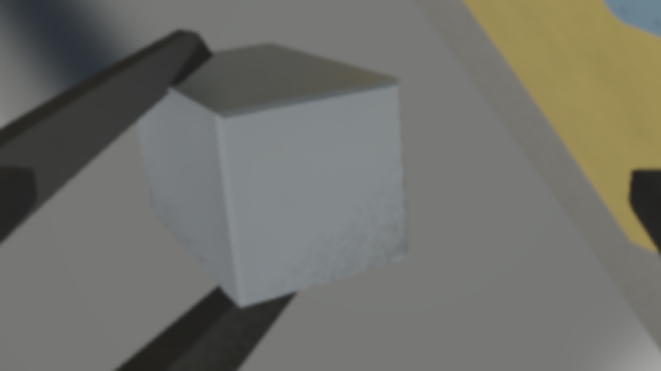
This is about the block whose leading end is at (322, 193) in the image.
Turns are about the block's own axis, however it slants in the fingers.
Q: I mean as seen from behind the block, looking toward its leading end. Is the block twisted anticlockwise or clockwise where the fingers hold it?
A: Anticlockwise
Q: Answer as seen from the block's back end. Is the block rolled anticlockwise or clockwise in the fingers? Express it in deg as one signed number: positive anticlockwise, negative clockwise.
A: 30
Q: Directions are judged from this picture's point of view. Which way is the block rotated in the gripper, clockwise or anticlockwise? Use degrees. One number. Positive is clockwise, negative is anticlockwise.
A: 30
